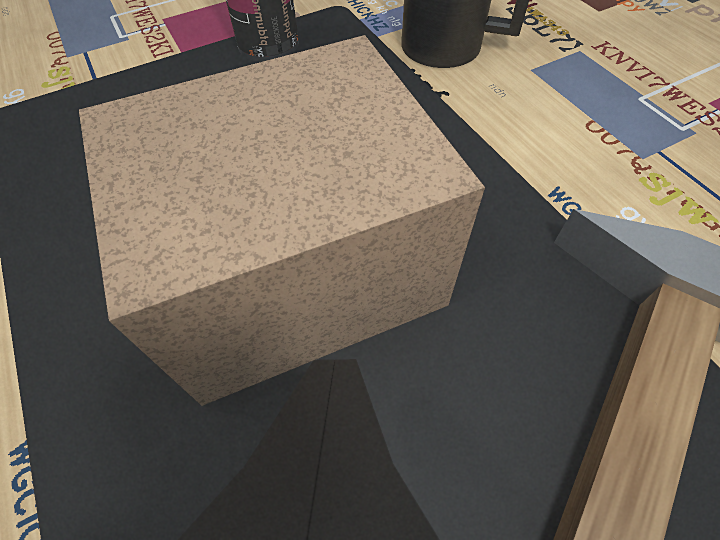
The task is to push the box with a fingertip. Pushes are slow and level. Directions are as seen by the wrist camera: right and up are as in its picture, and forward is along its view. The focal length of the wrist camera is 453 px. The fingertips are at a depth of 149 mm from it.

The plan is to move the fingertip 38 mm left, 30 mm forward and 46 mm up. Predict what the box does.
It slides, and turns clockwise by about 10° (seen from above).

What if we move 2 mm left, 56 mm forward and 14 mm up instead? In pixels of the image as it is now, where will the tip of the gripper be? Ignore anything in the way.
(339, 317)

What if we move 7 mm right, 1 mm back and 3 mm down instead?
(356, 388)

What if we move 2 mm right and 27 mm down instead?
(342, 460)

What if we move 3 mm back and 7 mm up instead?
(335, 358)

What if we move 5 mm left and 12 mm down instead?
(319, 413)

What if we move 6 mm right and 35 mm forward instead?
(354, 357)

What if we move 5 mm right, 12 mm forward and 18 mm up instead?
(351, 319)

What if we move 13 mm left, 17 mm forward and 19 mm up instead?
(303, 313)
